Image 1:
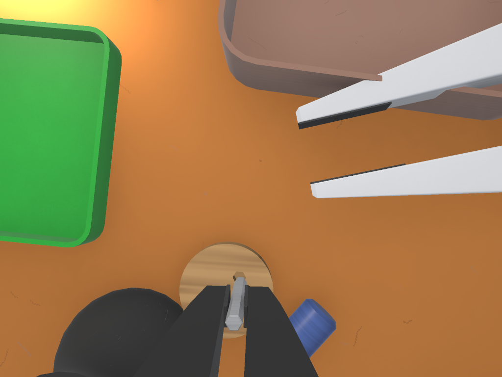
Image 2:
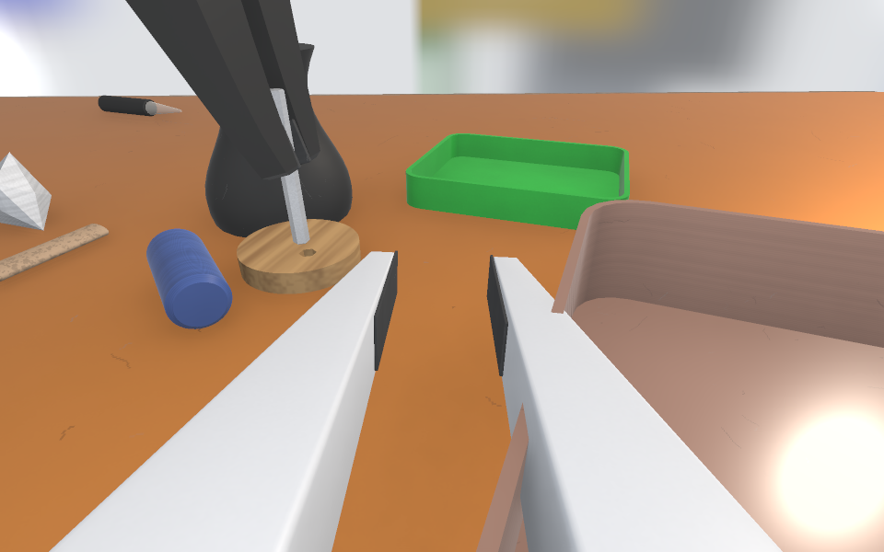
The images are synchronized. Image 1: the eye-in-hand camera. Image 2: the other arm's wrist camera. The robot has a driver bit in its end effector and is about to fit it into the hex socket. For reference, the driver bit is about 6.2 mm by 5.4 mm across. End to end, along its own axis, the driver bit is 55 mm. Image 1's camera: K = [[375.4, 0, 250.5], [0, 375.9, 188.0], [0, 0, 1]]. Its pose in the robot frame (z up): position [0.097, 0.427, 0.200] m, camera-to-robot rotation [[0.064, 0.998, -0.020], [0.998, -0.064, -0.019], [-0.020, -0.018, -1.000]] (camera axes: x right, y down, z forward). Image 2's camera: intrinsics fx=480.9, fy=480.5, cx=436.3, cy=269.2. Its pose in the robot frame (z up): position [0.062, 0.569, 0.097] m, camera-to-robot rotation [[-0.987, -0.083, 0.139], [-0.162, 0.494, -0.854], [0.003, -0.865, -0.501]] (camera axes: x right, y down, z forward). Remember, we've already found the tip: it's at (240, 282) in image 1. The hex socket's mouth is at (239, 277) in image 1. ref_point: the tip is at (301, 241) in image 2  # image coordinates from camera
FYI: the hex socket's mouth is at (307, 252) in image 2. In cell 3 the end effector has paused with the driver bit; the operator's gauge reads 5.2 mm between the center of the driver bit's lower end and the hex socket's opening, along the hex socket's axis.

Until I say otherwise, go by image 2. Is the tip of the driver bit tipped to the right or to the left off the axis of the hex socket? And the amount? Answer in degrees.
1 degree right
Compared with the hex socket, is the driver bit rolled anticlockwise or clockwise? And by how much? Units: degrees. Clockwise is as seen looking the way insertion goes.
3 degrees anticlockwise
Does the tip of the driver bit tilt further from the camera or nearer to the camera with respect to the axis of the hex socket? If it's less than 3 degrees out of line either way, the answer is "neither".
neither
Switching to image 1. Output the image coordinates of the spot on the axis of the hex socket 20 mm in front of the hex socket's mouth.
(237, 287)
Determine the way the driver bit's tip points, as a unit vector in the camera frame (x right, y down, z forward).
[0.02, -0.01, 1.00]
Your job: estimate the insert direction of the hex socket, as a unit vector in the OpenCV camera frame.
[0.02, 0.02, 1.00]
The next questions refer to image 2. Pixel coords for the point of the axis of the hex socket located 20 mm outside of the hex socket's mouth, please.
(300, 204)
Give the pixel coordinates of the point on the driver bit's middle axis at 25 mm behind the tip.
(290, 178)
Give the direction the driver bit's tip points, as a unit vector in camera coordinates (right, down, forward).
[0.02, 0.87, 0.50]
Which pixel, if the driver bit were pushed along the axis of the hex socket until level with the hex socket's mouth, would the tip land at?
(303, 253)
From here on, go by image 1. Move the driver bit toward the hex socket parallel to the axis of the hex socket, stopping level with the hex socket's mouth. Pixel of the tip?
(241, 280)
